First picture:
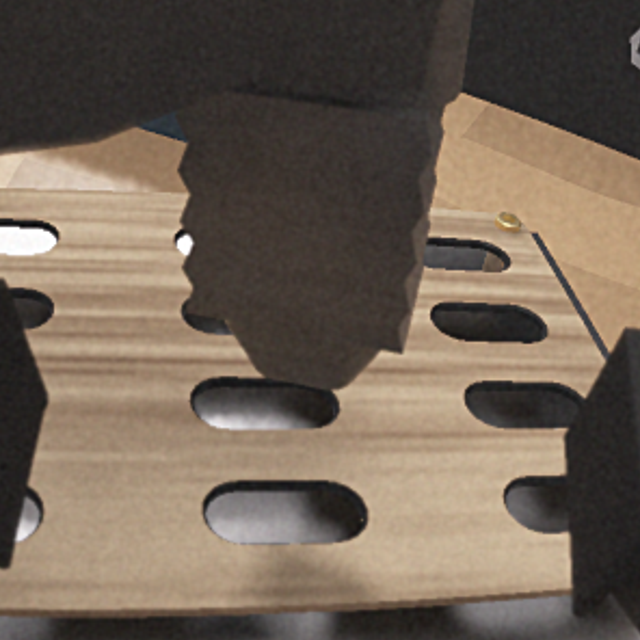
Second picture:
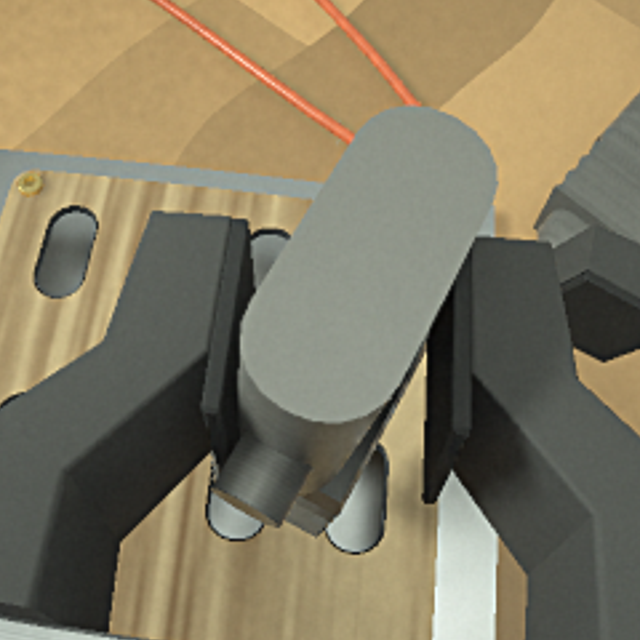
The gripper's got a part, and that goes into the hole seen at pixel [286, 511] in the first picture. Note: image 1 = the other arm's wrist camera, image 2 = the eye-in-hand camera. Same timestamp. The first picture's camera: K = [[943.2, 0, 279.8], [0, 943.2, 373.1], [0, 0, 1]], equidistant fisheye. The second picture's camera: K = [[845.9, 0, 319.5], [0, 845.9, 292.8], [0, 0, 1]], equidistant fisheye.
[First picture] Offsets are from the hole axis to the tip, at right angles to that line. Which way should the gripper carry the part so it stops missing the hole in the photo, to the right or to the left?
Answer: It should carry it to the right.
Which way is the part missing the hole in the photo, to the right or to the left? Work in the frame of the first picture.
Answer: It's missing it to the left.
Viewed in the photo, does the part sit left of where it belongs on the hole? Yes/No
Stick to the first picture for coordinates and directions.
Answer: Yes
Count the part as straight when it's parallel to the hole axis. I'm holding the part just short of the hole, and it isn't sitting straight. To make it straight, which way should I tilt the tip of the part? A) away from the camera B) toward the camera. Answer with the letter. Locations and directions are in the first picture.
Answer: B
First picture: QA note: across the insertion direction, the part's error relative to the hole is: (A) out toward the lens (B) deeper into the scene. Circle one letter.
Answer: B
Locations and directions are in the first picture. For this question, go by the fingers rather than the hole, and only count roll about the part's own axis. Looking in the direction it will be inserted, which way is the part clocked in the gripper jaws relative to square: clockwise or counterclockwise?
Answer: Clockwise
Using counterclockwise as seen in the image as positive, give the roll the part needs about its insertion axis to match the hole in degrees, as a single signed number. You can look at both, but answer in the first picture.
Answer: 23
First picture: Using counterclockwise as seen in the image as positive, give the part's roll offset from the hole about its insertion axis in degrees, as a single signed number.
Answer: -23
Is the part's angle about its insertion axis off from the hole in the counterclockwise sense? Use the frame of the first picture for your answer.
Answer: No.
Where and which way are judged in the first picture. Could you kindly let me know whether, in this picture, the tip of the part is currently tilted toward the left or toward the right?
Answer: The tip is tilted toward the right.
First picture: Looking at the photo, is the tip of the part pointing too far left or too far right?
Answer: It's pointing too far right.
